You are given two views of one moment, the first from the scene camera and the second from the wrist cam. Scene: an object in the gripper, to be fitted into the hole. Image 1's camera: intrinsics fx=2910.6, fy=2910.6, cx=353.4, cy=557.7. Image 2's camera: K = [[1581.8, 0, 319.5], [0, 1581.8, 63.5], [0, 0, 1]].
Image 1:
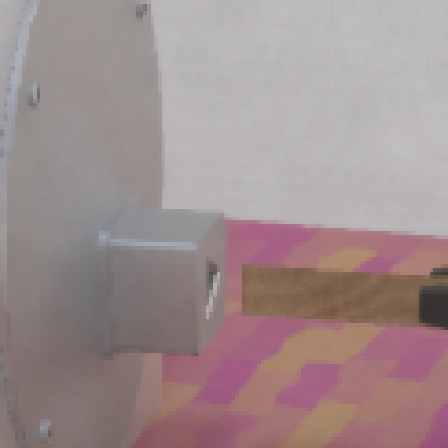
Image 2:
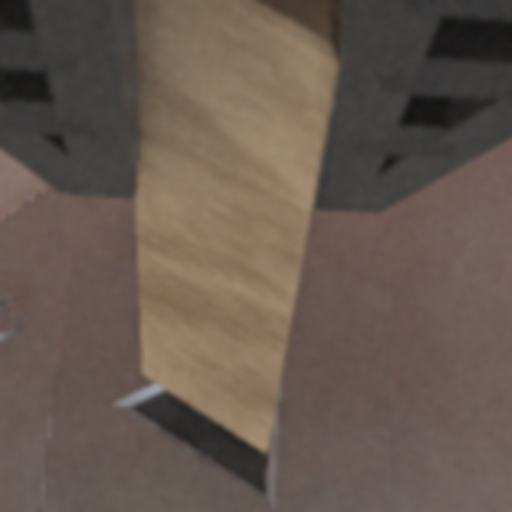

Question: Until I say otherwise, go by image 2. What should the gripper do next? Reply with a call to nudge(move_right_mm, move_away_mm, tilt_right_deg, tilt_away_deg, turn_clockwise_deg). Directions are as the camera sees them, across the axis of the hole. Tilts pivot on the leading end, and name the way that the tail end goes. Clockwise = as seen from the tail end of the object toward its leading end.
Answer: nudge(-0.1, 0.0, 0, 0, 0)
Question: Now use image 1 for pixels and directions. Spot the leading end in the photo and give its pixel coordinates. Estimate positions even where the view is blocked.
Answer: [244, 285]
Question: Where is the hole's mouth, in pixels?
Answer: [211, 283]
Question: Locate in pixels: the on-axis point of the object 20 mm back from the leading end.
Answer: [340, 291]
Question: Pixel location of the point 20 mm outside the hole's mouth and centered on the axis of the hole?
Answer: [307, 288]
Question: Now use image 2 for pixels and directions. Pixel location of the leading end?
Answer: [227, 380]
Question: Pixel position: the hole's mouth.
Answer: [223, 409]
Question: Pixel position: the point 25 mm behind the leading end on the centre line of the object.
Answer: [240, 244]
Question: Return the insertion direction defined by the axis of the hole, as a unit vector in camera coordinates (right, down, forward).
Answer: [-0.08, 0.49, 0.87]
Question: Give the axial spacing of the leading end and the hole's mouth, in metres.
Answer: 0.0070
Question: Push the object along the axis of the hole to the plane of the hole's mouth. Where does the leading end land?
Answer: [224, 409]
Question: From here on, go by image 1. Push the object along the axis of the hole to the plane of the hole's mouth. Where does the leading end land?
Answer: [211, 283]
